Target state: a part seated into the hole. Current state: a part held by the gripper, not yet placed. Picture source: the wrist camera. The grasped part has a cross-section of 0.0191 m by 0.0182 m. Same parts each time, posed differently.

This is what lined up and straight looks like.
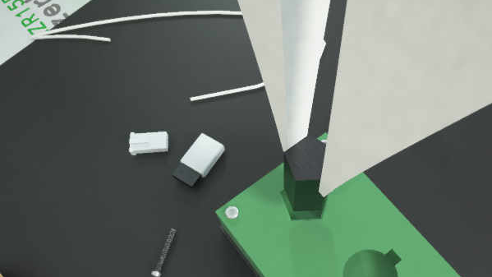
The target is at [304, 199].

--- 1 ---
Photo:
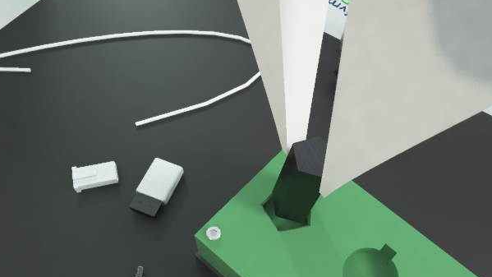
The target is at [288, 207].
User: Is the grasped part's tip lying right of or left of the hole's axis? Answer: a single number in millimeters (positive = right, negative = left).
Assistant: +1

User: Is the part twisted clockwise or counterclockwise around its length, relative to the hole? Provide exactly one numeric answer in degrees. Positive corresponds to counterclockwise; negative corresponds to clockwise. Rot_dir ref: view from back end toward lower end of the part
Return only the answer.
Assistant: -25

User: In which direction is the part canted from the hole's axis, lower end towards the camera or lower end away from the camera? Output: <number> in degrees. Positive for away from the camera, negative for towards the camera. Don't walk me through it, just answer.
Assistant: -8

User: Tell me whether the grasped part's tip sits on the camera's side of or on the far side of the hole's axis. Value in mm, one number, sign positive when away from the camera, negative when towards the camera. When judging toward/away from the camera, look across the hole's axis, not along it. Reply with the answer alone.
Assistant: +2

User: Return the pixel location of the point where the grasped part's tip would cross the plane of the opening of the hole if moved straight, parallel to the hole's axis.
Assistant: [291, 205]

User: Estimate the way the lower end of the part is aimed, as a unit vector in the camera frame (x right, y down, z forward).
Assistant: [-0.24, 0.51, 0.82]

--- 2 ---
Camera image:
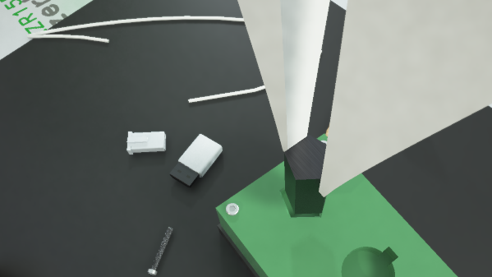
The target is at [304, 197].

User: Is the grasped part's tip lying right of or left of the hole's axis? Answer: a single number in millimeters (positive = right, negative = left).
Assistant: +1

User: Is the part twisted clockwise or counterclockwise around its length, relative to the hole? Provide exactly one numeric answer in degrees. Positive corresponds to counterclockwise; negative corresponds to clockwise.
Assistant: 0

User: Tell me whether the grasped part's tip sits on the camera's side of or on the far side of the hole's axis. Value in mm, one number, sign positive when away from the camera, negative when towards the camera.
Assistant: -4

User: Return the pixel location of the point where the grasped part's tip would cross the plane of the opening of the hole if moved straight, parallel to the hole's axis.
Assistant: [304, 205]

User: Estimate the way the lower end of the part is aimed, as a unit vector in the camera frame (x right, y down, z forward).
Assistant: [0.01, 0.40, 0.91]

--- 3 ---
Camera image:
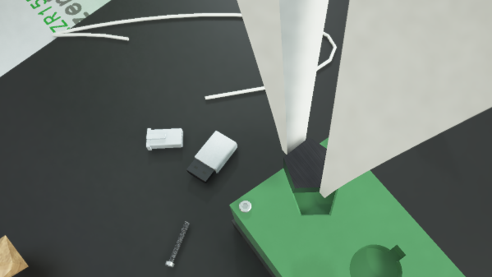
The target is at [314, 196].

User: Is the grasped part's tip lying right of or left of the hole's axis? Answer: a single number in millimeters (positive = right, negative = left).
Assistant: -6

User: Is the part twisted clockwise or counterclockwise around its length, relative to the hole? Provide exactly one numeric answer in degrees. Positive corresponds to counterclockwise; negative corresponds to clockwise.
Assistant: +1

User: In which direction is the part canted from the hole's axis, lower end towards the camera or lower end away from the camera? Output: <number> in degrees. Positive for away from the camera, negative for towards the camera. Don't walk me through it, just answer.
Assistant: +18

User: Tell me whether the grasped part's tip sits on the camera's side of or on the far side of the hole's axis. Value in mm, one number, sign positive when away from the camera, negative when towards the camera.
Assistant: +3

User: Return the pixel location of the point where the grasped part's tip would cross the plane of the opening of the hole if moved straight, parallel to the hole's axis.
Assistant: [303, 188]

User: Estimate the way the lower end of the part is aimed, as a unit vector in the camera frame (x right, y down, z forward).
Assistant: [-0.01, 0.06, 1.00]

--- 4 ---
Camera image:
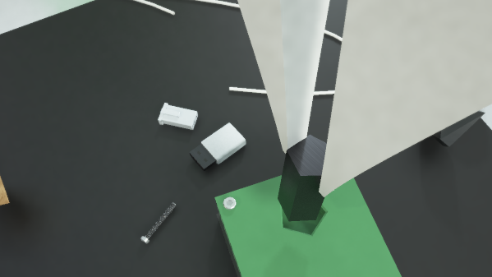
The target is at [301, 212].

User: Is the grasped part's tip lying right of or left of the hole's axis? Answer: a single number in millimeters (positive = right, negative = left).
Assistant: -2

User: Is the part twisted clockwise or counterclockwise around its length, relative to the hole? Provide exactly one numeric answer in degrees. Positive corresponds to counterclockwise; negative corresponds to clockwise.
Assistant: +20

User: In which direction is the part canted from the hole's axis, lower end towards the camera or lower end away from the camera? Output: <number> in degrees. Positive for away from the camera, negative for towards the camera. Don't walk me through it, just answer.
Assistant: -10

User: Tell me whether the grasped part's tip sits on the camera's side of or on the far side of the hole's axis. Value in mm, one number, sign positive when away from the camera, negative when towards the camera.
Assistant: -1

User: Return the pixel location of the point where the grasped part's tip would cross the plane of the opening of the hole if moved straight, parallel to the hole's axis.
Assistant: [297, 213]

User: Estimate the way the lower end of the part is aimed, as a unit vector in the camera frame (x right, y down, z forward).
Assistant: [-0.11, 0.52, 0.85]

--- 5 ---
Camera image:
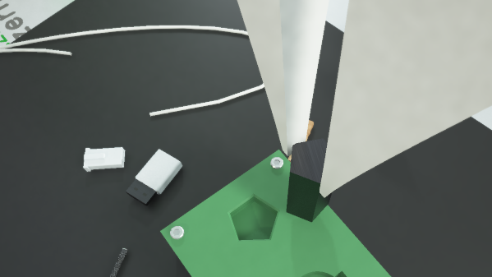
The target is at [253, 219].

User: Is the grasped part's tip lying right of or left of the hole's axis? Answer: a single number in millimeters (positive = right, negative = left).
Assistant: +23

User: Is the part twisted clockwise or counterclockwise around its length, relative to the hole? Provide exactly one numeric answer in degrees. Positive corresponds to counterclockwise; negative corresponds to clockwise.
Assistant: -25

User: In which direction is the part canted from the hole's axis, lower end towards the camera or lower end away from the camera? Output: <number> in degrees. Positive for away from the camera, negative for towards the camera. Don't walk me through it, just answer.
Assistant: -4

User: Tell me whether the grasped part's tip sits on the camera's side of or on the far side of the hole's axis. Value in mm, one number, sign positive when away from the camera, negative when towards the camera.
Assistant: +6

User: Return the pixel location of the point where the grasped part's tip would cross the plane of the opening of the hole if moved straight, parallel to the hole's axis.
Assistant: [304, 206]

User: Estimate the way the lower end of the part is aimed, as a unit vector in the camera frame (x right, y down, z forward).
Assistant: [-0.04, 0.46, 0.89]

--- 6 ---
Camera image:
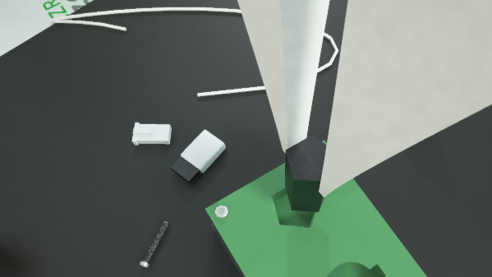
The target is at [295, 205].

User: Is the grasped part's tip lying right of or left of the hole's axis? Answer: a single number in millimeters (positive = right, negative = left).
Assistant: +4

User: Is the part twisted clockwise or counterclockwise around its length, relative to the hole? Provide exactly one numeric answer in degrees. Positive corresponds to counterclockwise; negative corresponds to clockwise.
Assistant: 0

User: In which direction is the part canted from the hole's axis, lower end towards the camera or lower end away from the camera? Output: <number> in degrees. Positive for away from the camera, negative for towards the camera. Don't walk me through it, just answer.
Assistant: 0

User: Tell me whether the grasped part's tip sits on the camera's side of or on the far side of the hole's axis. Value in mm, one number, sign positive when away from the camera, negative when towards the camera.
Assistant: +3

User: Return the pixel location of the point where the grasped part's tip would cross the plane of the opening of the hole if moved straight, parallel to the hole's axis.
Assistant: [305, 200]

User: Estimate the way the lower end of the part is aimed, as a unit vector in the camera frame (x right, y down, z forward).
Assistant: [-0.01, 0.36, 0.93]

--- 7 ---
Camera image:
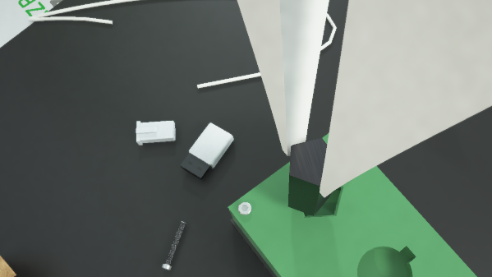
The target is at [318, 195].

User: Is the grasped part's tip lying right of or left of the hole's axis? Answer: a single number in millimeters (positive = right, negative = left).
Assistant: -5

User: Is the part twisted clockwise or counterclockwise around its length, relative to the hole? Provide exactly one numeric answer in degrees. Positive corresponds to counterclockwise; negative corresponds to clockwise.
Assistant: -24

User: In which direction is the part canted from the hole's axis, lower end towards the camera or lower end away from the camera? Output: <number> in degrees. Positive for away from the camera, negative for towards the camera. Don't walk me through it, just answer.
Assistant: -3

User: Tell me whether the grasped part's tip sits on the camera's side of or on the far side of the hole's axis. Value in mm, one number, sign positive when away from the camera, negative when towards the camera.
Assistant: -3

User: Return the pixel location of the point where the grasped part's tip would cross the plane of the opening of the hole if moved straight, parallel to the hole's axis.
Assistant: [306, 198]

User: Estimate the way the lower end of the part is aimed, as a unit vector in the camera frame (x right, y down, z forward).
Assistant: [-0.01, 0.36, 0.93]
